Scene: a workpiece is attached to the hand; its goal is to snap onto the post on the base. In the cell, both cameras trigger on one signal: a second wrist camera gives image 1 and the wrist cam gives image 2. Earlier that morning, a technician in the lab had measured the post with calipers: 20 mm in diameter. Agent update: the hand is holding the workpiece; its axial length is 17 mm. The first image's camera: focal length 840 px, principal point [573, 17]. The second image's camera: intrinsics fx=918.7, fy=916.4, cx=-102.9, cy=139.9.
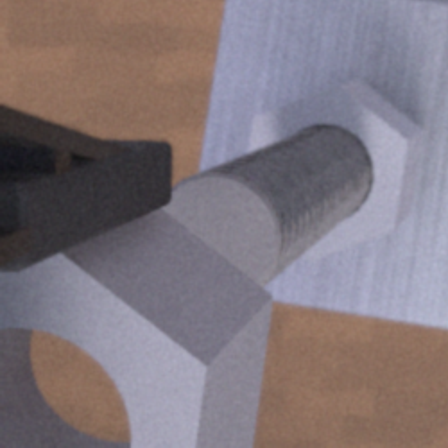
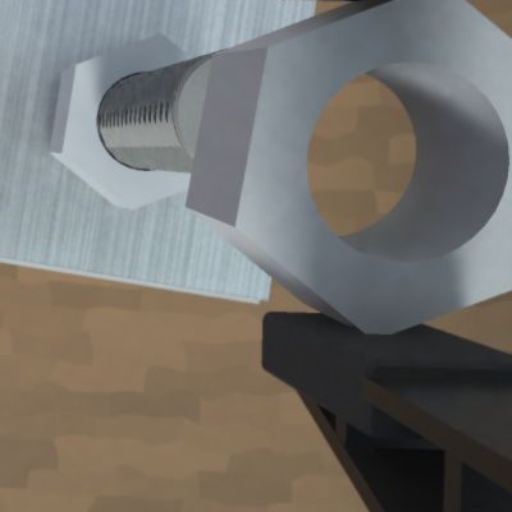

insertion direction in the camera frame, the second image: [0.01, 0.00, 1.00]
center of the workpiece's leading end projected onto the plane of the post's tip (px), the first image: [222, 279]
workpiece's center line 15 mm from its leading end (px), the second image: [397, 161]
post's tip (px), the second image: [239, 112]
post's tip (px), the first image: [213, 240]
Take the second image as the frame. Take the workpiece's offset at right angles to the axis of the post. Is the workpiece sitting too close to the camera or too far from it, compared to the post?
Too far
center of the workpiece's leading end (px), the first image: [121, 353]
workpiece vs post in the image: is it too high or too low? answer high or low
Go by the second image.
low
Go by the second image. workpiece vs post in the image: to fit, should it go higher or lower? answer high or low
high
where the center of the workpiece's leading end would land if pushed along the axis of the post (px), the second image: [247, 150]
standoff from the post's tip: 26 mm
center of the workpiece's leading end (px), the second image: [330, 152]
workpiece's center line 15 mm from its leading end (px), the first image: [34, 425]
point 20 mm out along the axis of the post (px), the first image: [140, 284]
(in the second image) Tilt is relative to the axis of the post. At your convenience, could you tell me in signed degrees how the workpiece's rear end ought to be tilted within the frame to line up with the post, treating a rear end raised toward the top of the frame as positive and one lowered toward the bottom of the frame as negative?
+3°
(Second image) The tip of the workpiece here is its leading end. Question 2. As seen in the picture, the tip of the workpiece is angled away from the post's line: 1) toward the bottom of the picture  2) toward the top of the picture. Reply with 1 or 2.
2
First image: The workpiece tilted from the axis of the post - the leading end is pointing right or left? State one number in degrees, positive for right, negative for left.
0
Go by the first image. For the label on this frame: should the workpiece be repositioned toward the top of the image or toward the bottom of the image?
Top
